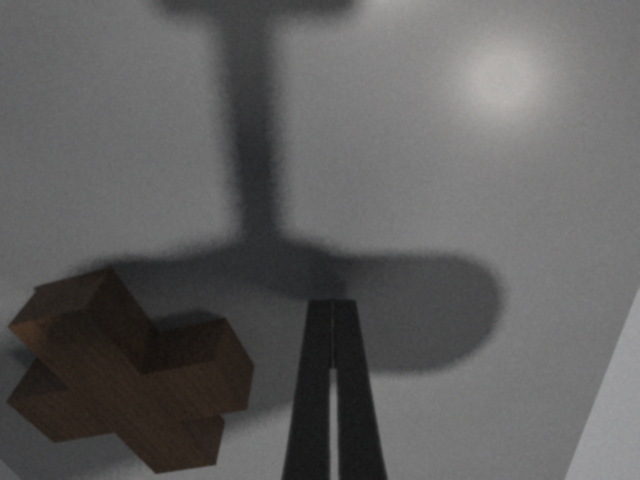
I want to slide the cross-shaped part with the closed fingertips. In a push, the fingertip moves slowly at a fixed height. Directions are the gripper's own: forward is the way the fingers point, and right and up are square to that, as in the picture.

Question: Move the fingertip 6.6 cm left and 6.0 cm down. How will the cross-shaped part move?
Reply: It slides, and turns clockwise by about 40° (seen from above).
